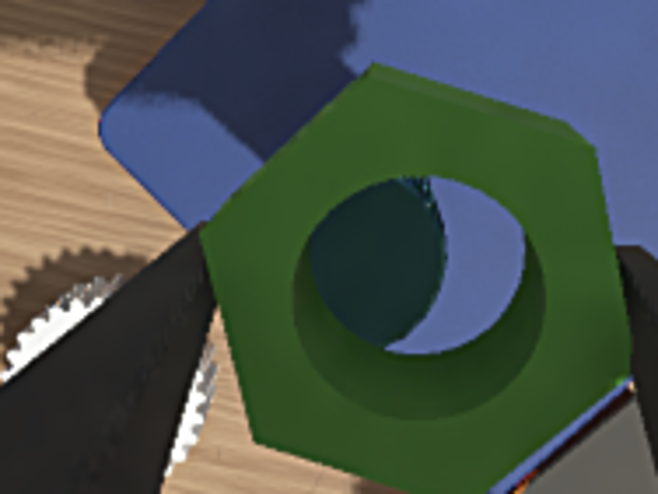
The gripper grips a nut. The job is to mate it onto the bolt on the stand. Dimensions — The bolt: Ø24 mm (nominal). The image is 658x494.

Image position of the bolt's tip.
(346, 259)
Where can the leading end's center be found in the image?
(416, 251)
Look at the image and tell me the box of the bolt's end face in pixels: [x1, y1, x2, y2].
[254, 167, 440, 349]
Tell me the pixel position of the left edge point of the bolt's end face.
(253, 258)
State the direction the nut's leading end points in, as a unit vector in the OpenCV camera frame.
[0.07, -0.20, 0.98]
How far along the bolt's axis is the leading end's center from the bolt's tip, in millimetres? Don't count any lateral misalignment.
Unclear when looking along the axis: probably 0 to 4 mm. A look from the side would help.
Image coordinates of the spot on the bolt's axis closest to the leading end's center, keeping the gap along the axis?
(346, 261)
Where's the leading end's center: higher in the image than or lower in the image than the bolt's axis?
higher
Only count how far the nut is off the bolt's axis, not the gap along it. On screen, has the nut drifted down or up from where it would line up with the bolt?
Up
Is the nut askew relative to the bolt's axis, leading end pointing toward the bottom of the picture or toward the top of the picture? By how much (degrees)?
up, 1 degree
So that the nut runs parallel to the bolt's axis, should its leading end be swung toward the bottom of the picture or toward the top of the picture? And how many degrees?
down, 1 degree
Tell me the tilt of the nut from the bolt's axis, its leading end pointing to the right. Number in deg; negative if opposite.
2
